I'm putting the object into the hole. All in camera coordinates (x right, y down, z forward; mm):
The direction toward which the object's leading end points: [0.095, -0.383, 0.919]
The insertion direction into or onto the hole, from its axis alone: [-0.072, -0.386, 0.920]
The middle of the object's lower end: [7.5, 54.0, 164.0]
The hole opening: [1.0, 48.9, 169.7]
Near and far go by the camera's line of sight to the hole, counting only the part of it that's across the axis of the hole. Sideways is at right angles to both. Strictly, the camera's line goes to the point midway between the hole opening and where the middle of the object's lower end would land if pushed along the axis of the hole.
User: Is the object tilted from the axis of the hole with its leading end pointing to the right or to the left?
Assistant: Right
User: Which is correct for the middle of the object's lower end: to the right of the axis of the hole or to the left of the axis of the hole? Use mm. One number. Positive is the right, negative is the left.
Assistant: +6
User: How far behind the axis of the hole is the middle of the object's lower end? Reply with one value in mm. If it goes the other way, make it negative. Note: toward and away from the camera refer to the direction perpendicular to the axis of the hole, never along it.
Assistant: +3
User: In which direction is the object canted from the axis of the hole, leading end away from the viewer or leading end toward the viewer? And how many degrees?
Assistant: 1° away
